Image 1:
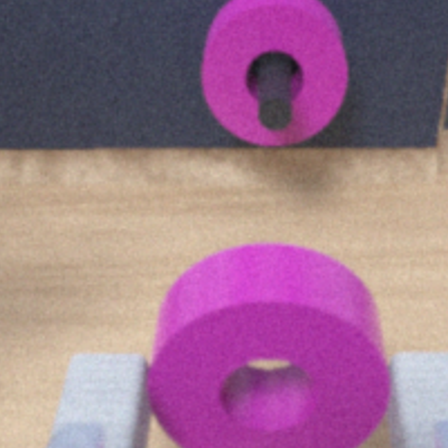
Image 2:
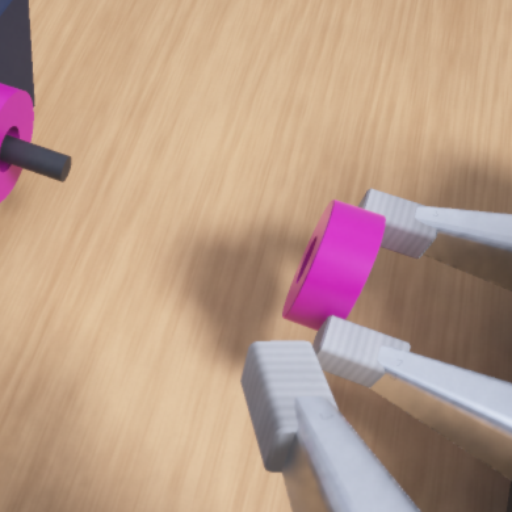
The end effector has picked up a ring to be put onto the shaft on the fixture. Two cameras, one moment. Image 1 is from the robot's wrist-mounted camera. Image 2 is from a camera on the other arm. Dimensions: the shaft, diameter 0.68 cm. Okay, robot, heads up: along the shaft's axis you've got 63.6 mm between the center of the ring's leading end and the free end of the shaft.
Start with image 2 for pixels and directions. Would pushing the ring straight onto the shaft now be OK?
Yes. It's lined up and straight, so guide it straight on.
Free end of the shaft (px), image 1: [275, 115]
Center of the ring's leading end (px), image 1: [268, 334]
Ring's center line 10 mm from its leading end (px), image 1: [268, 387]
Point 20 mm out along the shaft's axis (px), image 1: [276, 166]
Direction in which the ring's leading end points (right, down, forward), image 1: [0.00, -0.67, 0.74]
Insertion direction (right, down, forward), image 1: [0.00, -0.67, 0.74]
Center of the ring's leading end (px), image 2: [306, 259]
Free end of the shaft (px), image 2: [66, 169]
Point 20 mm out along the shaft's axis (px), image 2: [138, 194]
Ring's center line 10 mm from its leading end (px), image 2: [348, 274]
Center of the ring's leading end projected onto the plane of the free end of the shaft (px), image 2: [64, 175]
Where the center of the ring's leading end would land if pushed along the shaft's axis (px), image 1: [268, 119]

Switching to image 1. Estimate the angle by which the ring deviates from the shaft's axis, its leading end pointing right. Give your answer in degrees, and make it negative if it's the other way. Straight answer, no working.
0
